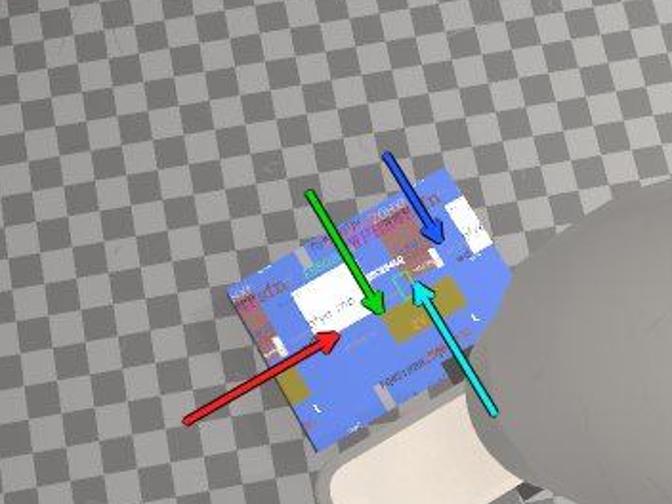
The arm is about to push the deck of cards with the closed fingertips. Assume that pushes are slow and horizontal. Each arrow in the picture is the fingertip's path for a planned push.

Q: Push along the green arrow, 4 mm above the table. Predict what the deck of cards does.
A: It slides along with almost no turn.
